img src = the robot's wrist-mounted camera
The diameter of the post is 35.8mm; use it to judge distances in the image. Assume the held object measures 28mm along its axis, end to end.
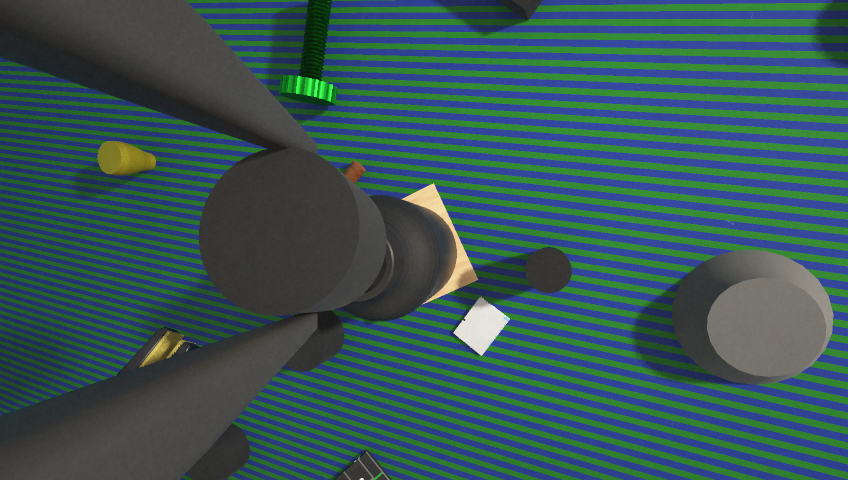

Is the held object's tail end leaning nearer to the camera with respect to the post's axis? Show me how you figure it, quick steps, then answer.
Leading end at (321, 243)
20 mm back along its center line: (292, 234)
If it were straight, that would be at (288, 244)
The difference has a component of 4.4 px nearer to the camera
At about 3.65 px/mm, that's 4.4 / 3.65 = 1.2 mm
Its tail end leans asin(1.2 / 20) = 3° that way, so its leading end points further from the camera
Final answer: Yes
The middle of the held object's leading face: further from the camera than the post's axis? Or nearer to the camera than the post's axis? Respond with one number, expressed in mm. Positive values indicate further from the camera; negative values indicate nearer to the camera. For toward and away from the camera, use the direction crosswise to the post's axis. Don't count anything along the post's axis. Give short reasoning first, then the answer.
Leading end at (321, 243), post at (354, 261)
Gap along the axis ≈ 65.7 mm
Pushed straight on, it lands at (382, 241)
Its miss has a component of 29.4 px nearer to the camera
Scale that way ≈ 2.16 px/mm
Offset = 29.4 / 2.16 = 13.6 mm
Final answer: -13.6
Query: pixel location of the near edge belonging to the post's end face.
(391, 258)
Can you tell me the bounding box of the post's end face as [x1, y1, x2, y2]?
[318, 223, 391, 300]
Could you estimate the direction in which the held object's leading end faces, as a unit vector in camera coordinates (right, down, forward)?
[0.15, 0.13, 0.98]
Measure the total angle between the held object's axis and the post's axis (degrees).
8 deg
